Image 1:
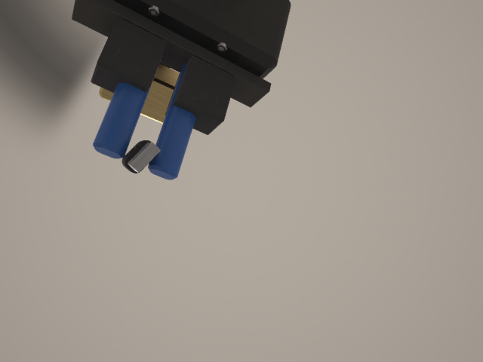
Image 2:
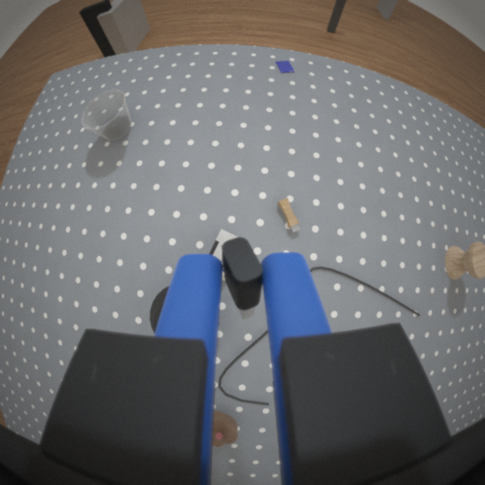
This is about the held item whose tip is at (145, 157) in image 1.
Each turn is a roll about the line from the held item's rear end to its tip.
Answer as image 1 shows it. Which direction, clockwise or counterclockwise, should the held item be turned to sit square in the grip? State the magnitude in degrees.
Counterclockwise, 22°

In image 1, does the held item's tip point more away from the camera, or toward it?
Toward
